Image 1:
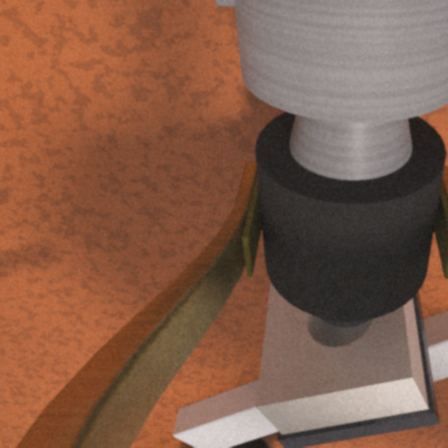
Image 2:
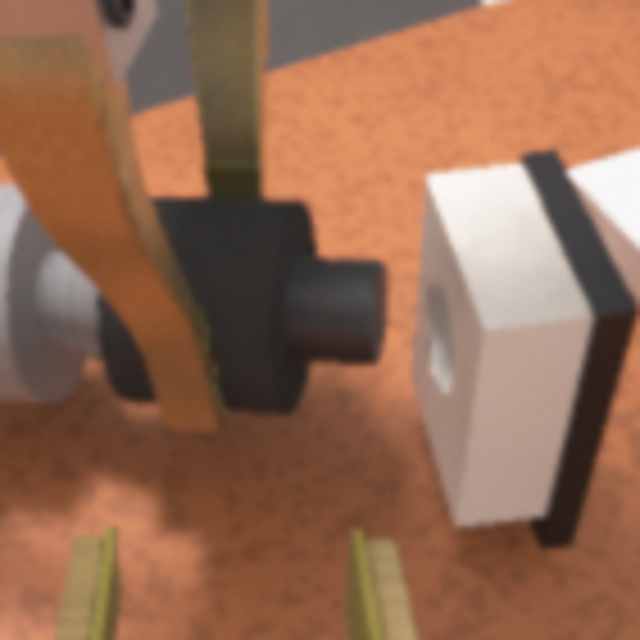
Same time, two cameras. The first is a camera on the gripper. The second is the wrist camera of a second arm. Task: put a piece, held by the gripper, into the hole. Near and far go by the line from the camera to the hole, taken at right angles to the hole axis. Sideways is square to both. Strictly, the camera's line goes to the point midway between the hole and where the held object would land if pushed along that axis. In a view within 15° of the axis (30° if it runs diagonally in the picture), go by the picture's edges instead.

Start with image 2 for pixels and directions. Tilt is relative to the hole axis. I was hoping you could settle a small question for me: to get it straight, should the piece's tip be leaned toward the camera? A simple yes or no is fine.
No
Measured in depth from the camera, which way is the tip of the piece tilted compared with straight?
Toward the camera
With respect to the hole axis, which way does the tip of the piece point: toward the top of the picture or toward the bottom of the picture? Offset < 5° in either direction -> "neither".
Down
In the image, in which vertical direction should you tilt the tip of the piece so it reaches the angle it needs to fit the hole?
Up
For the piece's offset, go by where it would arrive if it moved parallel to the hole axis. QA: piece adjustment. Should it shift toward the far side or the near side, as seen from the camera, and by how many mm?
Near side, 1 mm
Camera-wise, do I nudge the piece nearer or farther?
nearer
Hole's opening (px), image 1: [340, 312]
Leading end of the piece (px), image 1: [345, 297]
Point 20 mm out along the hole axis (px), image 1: [315, 269]
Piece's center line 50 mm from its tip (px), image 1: [351, 132]
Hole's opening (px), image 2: [439, 336]
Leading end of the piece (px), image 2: [381, 313]
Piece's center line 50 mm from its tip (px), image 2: [124, 300]
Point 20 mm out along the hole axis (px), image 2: [330, 350]
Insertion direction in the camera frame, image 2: [0.99, -0.13, 0.02]
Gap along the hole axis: 10 mm
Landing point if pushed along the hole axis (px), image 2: [435, 307]
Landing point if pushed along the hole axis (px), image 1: [357, 318]
